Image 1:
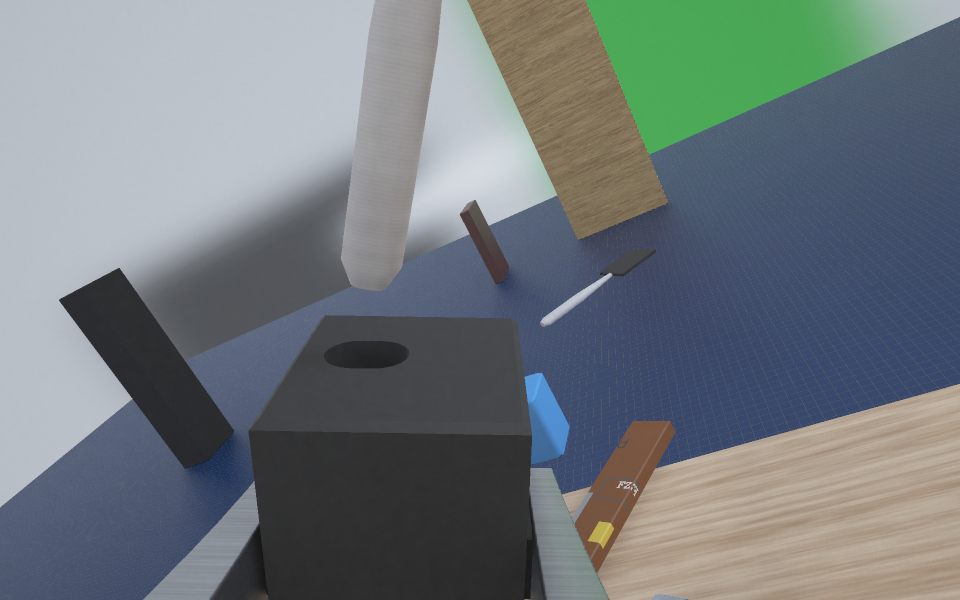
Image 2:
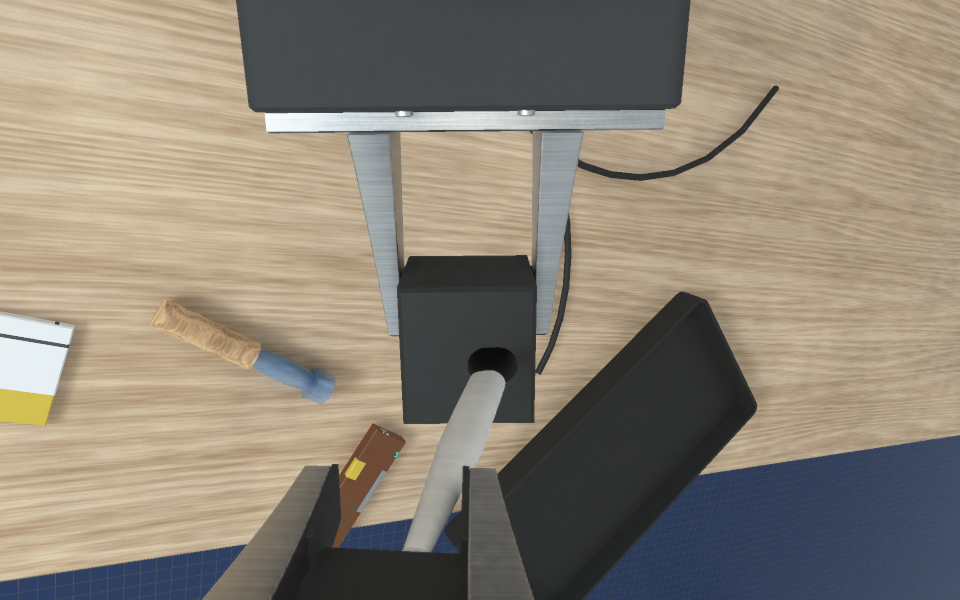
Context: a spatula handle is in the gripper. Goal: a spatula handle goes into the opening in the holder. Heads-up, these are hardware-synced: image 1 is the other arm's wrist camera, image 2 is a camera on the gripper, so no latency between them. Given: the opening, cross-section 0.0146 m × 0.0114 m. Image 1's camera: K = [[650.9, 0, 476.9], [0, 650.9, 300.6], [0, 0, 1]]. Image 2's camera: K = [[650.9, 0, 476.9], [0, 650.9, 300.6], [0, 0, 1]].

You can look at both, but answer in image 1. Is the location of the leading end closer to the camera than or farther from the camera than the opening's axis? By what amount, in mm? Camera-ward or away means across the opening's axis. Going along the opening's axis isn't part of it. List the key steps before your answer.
Image 1: leading end at (368, 285), opening at (367, 354)
Image 2: leading end at (489, 377), opening at (492, 365)
Let g be the gap along the axis, d the offset away from image 1's camera, and s the offset to the right in image 1
s ≈ 0.7 mm
In image 1 it looks 11.0 mm out along the axis: 0.91 g + 0.41 d = 11.0
In image 2 it looks 3.1 mm out along the axis: 0.4 g + 0.91 d + 0.11 s = 3.1
Solving: g = 13.2 mm, d = -2.5 mm
Answer: 2.5 mm closer
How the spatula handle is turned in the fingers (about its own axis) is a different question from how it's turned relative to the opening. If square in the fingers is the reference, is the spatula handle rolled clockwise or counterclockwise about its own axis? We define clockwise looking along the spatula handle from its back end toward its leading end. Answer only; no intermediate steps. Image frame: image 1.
counterclockwise
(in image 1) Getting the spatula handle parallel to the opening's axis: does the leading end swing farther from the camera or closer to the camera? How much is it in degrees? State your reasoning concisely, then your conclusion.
If it were straight, the spatula handle would be seen about 72° from end-on
It's seen about 68° from end-on
Its back end leans 72 - 68 = 4° closer to the camera, so its leading end points farther from the camera
Answer: 4° closer
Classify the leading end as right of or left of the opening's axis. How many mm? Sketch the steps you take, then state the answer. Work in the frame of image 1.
Leading end at (368, 285), opening at (367, 354)
Gap along the axis ≈ 13.2 mm
Pushed straight in, it lands at (371, 359)
Its miss has a component of 4.4 px right
Scale that way ≈ 5.96 px/mm
Offset = 4.4 / 5.96 = 0.7 mm
Answer: 0.7 mm right
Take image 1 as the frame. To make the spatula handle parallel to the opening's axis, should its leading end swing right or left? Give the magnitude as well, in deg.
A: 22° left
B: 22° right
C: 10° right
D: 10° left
C
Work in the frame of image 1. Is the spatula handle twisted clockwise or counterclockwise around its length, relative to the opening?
counterclockwise
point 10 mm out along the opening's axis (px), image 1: (364, 299)
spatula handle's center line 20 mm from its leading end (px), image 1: (385, 163)
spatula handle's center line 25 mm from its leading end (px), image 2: (472, 417)
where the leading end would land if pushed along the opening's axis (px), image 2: (488, 358)
